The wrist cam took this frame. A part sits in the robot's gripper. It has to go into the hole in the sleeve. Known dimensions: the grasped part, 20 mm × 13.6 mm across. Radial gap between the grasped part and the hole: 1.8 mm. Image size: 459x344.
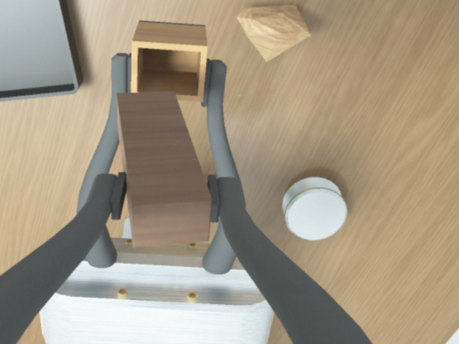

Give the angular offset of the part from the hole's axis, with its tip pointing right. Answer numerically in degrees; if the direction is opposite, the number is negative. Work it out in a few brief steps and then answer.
Tip at [145, 109]
50 mm back along its center line: [163, 188]
If it were straight, that would be at [133, 177]
The difference has a component of 31.9 px right
At about 3.64 px/mm, that's 31.9 / 3.64 = 8.8 mm
Its tail end leans asin(8.8 / 50) = 10° that way, so its tip points left
Final answer: -10
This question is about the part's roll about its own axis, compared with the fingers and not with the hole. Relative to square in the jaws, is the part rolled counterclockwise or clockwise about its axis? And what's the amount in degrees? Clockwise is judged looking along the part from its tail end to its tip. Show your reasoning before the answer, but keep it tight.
Across its tip, its midline runs from [117, 110] to [173, 108]
Square in the fingers, that would run from [117, 111] to [173, 108]
So it's rolled about 0°
Final answer: 0 degrees
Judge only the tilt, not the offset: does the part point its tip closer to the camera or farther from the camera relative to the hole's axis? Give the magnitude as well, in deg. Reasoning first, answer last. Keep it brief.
If it were straight, the part would be seen about 22° from end-on
It's seen about 26° from end-on
Its tail end leans 26 - 22 = 4° farther from the camera, so its tip points closer to the camera
Final answer: closer, 4 degrees
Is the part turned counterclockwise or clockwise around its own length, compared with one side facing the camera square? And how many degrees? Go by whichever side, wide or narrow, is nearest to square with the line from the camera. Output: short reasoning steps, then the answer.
Across its tip, its midline runs from [117, 110] to [173, 108]
Square to the camera, that would run from [117, 116] to [173, 103]
So it's rolled about 11° clockwise
Final answer: clockwise, 11 degrees
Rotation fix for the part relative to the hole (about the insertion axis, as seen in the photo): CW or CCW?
CW
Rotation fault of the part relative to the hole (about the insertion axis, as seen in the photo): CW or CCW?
CCW
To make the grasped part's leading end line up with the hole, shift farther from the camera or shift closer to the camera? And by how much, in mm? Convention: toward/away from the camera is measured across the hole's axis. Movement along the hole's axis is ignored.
closer, 7.7 mm
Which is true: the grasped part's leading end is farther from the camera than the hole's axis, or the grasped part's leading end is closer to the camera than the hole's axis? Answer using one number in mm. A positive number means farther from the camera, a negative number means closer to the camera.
7.7
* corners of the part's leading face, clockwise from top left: [116, 92], [174, 90], [173, 126], [117, 128]
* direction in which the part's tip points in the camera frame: [-0.17, -0.58, 0.79]
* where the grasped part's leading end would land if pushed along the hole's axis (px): [149, 89]
